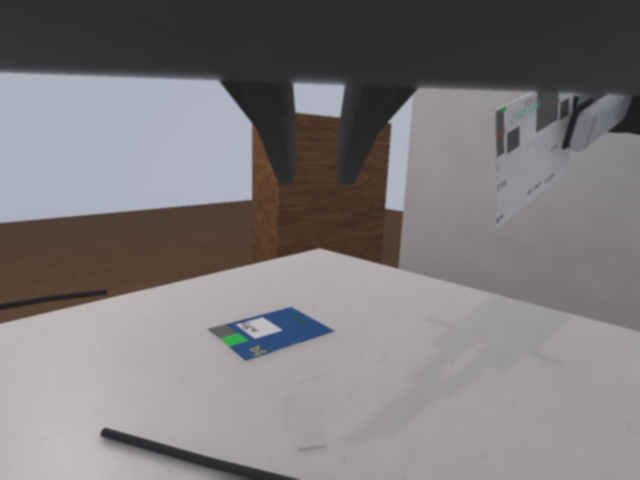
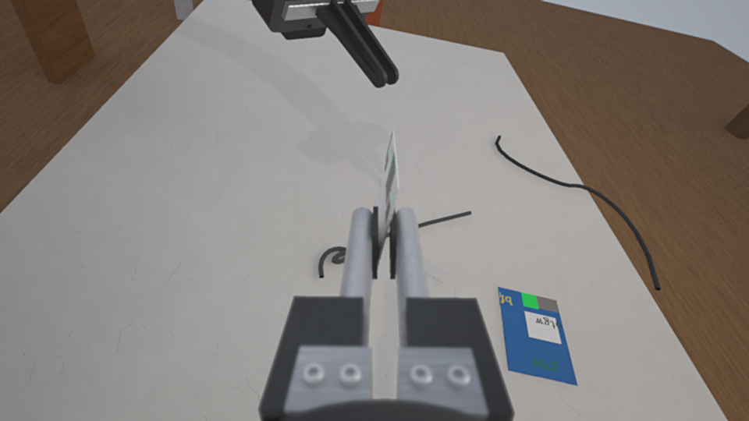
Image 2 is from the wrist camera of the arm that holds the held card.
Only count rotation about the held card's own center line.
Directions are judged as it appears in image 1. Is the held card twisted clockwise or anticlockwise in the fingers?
Anticlockwise
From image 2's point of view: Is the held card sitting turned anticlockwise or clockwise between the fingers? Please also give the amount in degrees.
Clockwise, 13 deg
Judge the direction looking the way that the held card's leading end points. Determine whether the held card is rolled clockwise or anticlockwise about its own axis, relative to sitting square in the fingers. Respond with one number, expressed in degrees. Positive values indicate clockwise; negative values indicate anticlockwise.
13
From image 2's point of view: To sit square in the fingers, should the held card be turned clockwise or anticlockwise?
Anticlockwise
